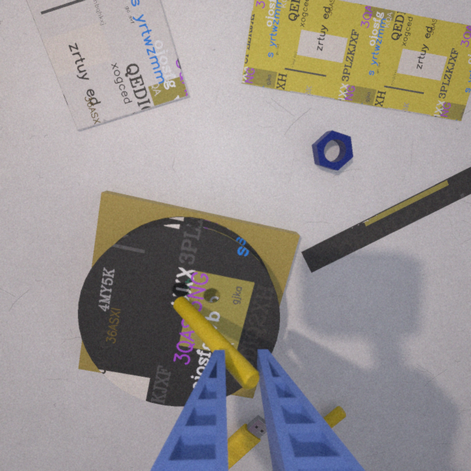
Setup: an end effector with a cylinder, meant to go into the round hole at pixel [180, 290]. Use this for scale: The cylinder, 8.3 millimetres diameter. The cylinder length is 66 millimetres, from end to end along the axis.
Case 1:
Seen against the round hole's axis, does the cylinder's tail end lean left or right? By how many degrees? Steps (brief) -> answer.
Tip at [179, 302]
50 mm back along its center line: [230, 357]
If it were straight, that would be at [164, 360]
The difference has a component of 64.5 px right
At about 2.46 px/mm, that's 64.5 / 2.46 = 26.2 mm
Its tail end leans asin(26.2 / 50) = 32° that way, so its tip points left
Final answer: right, 32°

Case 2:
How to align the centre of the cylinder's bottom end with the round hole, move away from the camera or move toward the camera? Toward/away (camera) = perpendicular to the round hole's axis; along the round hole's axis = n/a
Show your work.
Tip at [179, 302], round hole at [180, 290]
Gap along the axis ≈ 1.9 mm
Pushed straight in, it lands at [180, 301]
Its miss has a component of 10.9 px away from the camera
Scale that way ≈ 1.7 px/mm
Offset = 10.9 / 1.7 = 6.4 mm
Final answer: toward
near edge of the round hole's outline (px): [182, 283]
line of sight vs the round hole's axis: 25°
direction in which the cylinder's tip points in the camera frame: [-0.55, -0.30, 0.78]
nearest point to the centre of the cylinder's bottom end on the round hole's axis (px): [180, 291]
